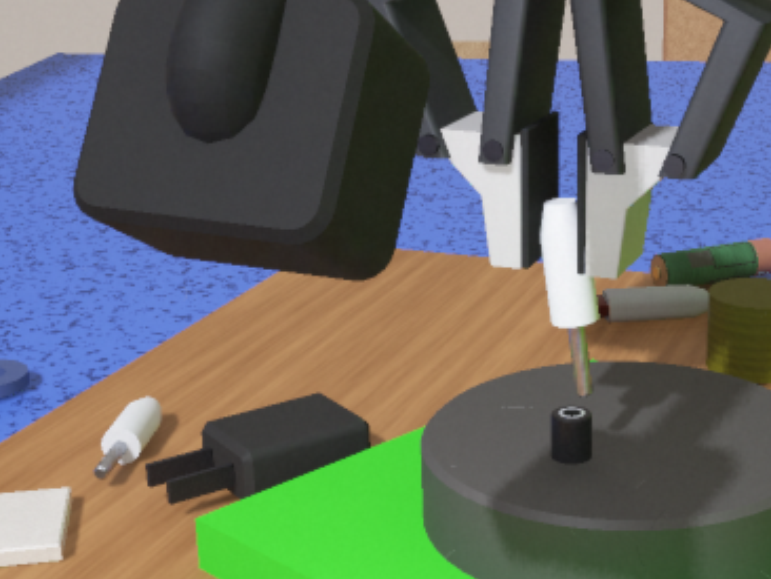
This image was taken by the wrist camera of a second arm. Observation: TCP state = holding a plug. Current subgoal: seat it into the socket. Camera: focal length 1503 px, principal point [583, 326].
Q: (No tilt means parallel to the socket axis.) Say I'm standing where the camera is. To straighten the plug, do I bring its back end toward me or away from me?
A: Toward
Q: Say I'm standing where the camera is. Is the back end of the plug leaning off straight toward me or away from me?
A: Away
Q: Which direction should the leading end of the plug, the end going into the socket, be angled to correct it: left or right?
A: left
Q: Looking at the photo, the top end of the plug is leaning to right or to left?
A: left
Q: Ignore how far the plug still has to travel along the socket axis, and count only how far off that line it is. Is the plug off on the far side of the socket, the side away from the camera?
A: Yes
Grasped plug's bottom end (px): [584, 394]
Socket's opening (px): [571, 412]
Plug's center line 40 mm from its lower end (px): [563, 225]
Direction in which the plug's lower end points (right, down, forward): [0.12, 0.95, 0.29]
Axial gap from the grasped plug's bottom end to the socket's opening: 3.6 mm
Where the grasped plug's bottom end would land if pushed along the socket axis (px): [584, 409]
